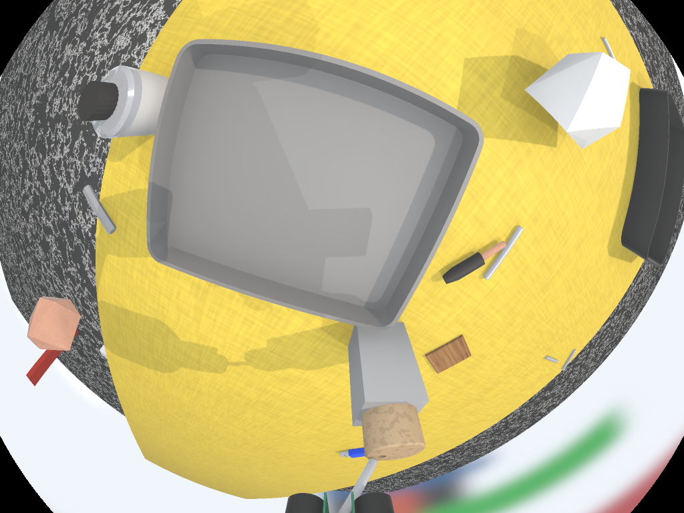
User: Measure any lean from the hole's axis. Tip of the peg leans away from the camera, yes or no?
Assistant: Yes
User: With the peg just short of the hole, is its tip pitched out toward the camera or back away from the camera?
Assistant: Back away from the camera
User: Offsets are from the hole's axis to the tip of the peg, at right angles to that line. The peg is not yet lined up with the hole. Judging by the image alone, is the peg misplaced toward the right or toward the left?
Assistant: Toward the left
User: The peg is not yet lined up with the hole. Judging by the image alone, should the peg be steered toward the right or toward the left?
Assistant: Toward the right
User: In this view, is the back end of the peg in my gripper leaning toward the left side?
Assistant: Yes
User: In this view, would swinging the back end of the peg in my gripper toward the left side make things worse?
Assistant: Yes
